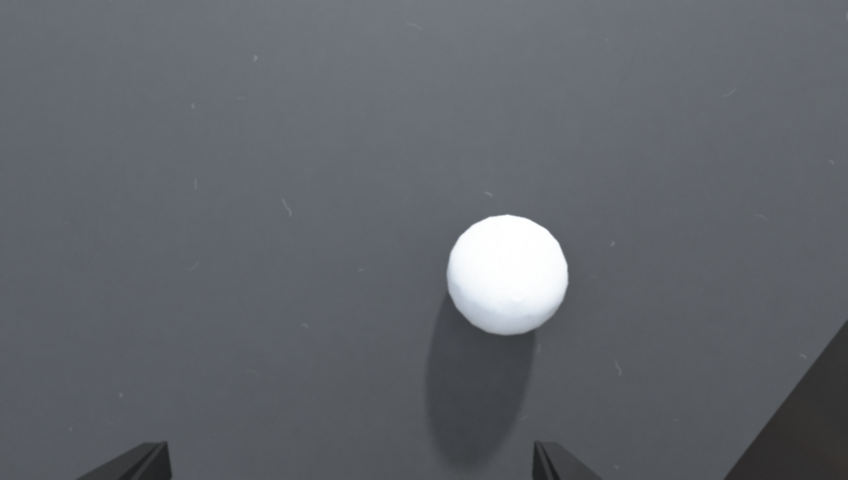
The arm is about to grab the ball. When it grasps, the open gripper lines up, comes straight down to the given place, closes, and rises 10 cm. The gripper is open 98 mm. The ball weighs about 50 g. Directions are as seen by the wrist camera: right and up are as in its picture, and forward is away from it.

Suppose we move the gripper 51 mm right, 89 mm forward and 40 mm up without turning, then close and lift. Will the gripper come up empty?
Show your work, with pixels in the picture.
Open fingertips: [386, 282] and [598, 282]
Their height above the table: 28 mm
Way in: clear.
The fingers overlap it by 26 mm from their tips.
Width at the pads: 54 mm
Once gripped, the pads press on it about 5° from head-on.
Weight: about 50 g
Center of mass: [505, 274], 3 mm horizontally from the middle of where it's gripped
The pads can hold that.
Answer: No.

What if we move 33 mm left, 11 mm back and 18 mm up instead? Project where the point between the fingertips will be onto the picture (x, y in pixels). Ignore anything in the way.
[210, 408]

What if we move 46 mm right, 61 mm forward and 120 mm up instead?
[489, 89]

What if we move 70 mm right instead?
[609, 458]

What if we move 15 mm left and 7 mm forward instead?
[304, 446]
